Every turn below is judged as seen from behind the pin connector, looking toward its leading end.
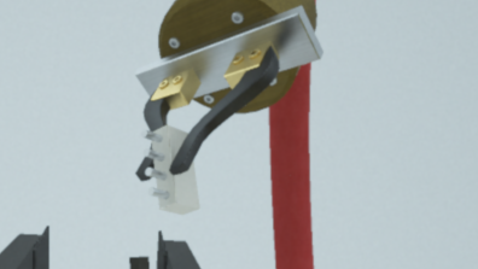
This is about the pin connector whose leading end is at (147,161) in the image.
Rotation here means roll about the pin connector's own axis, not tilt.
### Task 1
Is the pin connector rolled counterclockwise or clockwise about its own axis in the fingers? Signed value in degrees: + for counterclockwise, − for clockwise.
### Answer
-9.8
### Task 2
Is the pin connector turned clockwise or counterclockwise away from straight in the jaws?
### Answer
clockwise
